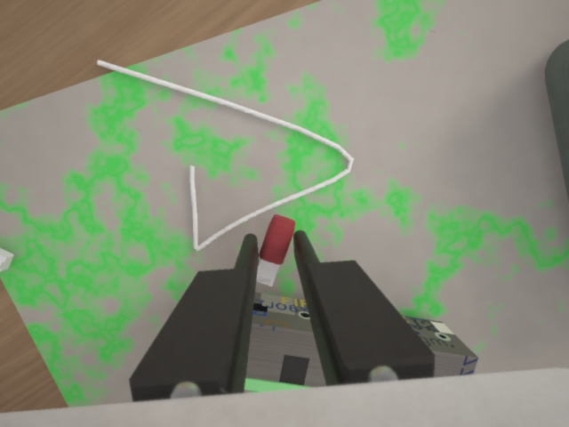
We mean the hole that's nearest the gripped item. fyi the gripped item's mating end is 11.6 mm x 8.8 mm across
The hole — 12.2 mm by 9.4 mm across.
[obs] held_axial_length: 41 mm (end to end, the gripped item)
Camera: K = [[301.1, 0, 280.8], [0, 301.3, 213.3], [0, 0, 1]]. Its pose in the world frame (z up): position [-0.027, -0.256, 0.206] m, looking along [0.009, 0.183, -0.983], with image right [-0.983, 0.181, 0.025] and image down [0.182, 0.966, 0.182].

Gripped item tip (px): (262, 281)
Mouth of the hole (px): (257, 307)
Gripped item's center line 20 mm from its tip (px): (273, 251)
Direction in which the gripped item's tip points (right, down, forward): [-0.32, 0.92, 0.21]
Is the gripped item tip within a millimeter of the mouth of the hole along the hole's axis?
No
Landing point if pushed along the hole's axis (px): (257, 309)
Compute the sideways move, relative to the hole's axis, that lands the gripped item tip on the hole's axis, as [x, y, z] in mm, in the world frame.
[0.1, -0.1, -2.5]
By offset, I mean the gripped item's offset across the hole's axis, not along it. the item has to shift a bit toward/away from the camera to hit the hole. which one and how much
away, 2.5 mm
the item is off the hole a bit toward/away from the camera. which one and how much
toward, 2.5 mm
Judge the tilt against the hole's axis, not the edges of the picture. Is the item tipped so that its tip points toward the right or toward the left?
Its tip points toward the left.
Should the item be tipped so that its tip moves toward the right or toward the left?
Its tip should move toward the right.
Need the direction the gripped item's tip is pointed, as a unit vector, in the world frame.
[0.49, 0.87, -0.04]
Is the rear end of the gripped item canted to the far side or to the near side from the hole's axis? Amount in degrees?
Near side, 2 degrees
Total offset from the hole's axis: 2.5 mm
